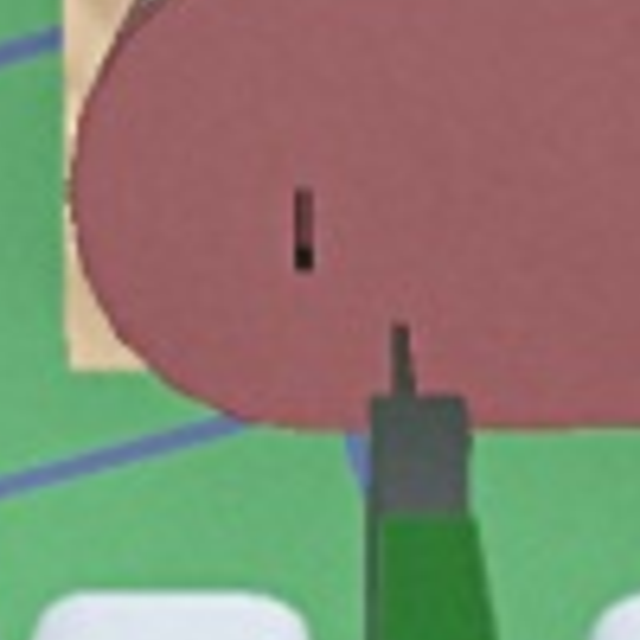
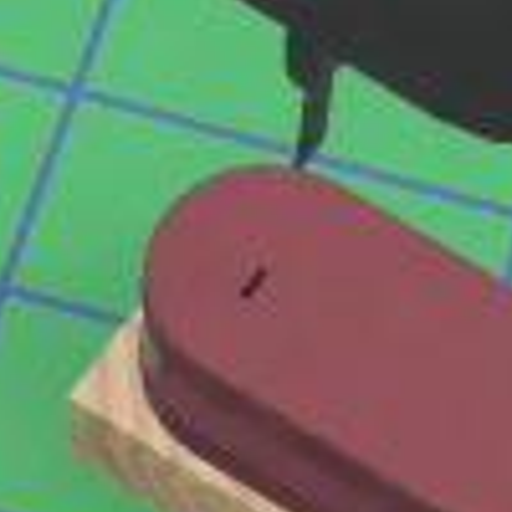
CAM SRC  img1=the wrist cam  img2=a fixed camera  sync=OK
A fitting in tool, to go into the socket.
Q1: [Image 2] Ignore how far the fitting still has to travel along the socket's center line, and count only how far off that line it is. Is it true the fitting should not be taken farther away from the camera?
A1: No

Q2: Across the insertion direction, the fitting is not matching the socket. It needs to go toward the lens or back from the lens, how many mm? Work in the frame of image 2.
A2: Back from the lens, 1.7 mm.

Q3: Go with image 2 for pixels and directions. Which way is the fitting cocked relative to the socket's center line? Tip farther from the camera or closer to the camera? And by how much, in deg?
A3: 0°

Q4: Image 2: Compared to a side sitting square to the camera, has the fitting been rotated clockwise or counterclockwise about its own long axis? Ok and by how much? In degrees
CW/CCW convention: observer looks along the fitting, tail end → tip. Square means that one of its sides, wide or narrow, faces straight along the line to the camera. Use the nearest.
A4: Can't tell exactly from this view: somewhere between 37° clockwise and 4° clockwise. I'd look again from closer, or from another side.

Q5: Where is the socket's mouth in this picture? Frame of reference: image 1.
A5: (303, 230)

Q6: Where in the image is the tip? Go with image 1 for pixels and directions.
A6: (398, 367)

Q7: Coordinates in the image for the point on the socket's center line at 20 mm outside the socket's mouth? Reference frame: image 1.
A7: (299, 328)

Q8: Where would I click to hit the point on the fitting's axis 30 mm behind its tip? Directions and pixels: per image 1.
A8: (426, 606)

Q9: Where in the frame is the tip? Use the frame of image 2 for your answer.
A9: (309, 153)

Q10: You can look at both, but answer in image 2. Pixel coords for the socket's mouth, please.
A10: (254, 282)

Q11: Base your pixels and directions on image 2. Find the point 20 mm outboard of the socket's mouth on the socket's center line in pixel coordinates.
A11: (264, 177)

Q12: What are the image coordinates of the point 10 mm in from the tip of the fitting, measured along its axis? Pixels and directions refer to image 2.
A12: (317, 94)

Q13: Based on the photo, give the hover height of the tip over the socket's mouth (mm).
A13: 27.8 mm

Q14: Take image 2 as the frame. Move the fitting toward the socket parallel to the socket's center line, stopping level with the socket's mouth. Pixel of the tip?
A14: (292, 302)

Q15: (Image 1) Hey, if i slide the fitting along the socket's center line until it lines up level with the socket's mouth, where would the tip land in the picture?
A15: (387, 224)
